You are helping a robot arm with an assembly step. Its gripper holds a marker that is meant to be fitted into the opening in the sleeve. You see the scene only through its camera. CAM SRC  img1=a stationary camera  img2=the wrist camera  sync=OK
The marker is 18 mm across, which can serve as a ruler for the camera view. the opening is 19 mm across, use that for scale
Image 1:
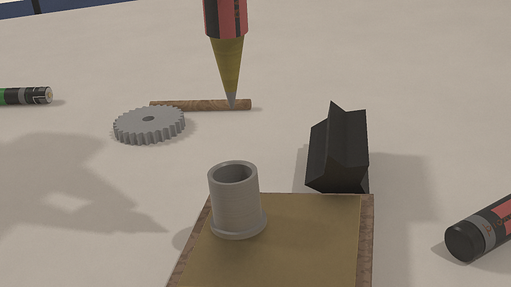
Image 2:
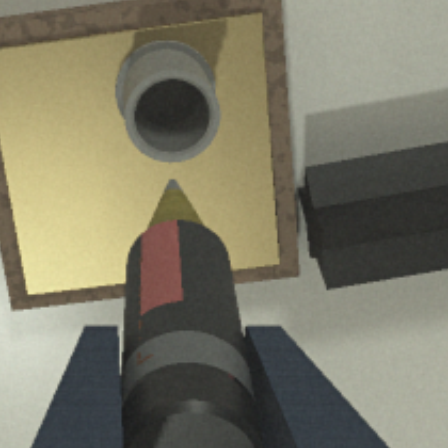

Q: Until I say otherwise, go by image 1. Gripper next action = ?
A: Tilt the marker's rear end 3° left and 4° away from the camera, pivoting on its leading end. Shift the marker 4 mm left and 4 mm away from the camera. Then push it straight in.
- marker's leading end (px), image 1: [232, 108]
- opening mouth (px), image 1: [232, 172]
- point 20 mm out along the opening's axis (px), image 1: [227, 134]
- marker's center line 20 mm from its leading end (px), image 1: [229, 66]
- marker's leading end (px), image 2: [172, 182]
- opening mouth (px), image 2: [172, 117]
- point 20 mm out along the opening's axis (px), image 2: [178, 140]
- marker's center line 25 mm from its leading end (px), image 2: [176, 236]
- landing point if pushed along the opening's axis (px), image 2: [162, 135]
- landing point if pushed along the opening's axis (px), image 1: [240, 175]

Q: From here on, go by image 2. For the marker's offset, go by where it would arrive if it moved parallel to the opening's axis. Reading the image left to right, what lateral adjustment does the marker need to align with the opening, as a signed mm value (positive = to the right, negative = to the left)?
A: +4 mm

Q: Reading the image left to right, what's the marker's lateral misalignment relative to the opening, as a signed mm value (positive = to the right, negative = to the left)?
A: -4 mm

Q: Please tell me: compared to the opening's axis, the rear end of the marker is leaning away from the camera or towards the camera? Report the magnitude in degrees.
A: 3° away

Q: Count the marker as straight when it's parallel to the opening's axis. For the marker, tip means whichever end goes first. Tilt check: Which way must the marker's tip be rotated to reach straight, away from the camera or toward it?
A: The tip must be rotated 3° away from the camera.
